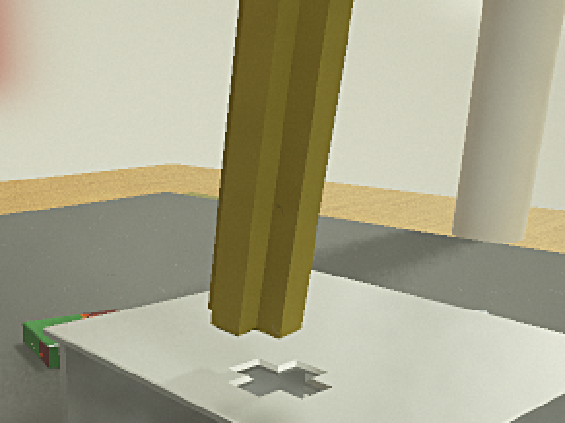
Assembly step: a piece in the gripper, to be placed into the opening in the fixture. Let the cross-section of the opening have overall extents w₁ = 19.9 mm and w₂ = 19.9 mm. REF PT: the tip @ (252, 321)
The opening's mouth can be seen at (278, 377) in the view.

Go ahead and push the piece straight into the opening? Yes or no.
No. Swing the piece's back end 4° left and 4° to the far side, pivoting on its tip. Roll it 7° clockwise, as seen from its back end. Move the piece 6.2 mm right and 0.8 mm to the near side. Then slide it straight in.
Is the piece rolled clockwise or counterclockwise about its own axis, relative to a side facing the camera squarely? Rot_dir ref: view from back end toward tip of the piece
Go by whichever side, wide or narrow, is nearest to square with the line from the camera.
Clockwise
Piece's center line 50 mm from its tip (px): (285, 75)
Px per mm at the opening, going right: 4.6
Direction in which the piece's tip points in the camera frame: [-0.08, 0.90, 0.42]
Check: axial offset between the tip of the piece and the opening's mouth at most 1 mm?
No
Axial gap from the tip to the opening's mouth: 12.2 mm
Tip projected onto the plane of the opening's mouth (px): (250, 374)
